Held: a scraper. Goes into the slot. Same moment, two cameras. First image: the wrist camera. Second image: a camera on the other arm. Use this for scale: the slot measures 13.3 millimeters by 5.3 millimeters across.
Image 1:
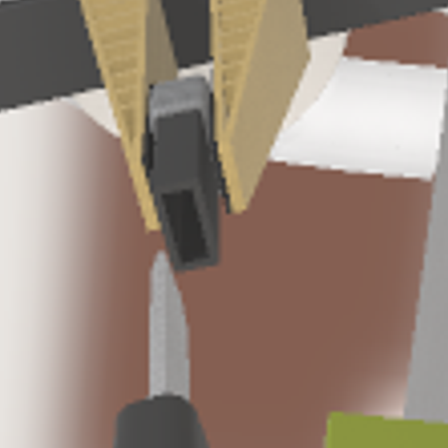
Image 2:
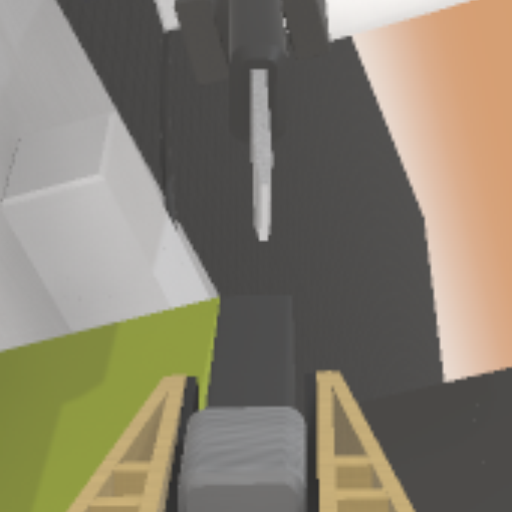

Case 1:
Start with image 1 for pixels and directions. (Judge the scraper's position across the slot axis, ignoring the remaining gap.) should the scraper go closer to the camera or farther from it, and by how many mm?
farther from the camera, 7 mm

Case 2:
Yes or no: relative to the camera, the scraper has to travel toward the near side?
No

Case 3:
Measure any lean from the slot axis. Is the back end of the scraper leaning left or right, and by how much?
Right, 2°

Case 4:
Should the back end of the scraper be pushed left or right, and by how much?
Left, 2°

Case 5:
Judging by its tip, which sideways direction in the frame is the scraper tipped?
Left

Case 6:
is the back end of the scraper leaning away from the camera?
no

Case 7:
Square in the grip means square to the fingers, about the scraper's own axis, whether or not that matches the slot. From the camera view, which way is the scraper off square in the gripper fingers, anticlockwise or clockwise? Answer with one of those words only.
anticlockwise

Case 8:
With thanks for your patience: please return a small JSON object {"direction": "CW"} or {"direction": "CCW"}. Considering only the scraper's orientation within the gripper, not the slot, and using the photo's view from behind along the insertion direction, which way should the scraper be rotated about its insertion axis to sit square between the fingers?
{"direction": "CW"}

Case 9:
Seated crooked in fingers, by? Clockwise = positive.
-16°

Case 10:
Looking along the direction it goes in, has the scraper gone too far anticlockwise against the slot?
Yes

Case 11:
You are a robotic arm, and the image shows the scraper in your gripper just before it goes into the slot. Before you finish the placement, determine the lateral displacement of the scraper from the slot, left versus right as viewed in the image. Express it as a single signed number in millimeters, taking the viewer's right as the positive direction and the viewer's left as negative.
-2 mm

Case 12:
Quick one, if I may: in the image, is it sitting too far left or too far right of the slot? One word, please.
left

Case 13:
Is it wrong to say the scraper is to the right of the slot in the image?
Yes
